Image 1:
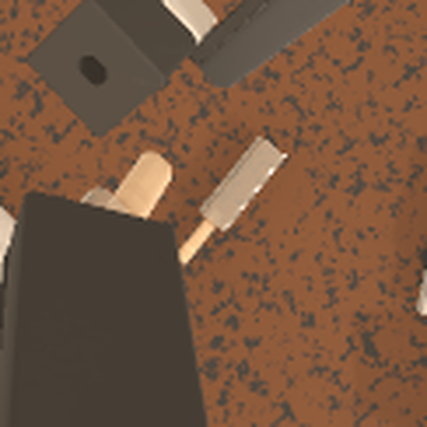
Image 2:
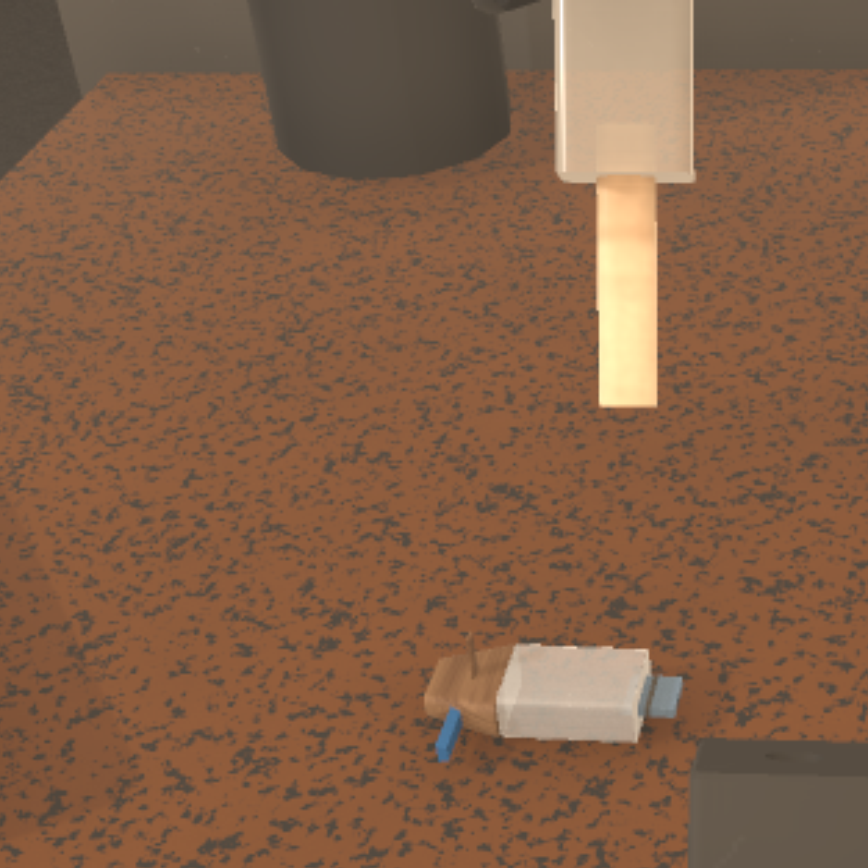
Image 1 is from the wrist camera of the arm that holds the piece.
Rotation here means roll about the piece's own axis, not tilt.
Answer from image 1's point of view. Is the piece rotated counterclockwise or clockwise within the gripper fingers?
Clockwise
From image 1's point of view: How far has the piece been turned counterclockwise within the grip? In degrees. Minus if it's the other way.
-24
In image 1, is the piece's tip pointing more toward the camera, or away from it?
Away
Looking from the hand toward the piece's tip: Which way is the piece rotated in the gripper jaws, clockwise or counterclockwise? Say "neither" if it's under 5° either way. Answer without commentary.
Clockwise
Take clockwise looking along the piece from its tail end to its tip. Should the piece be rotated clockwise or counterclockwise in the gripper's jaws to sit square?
Counterclockwise
